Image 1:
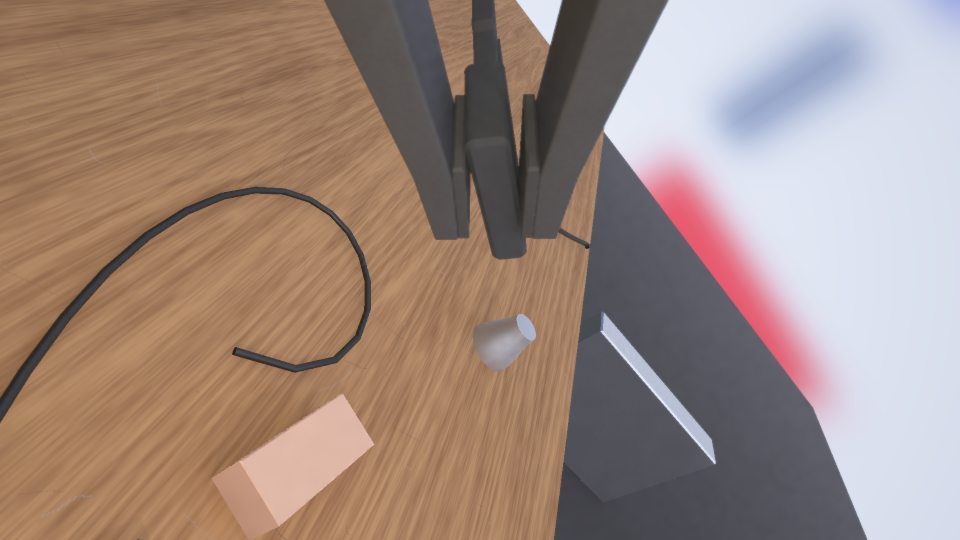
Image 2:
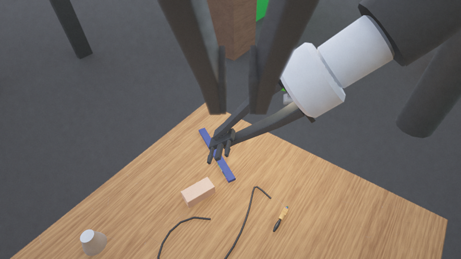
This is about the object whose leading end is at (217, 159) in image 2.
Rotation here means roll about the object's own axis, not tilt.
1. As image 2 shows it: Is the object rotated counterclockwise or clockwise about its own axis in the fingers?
clockwise
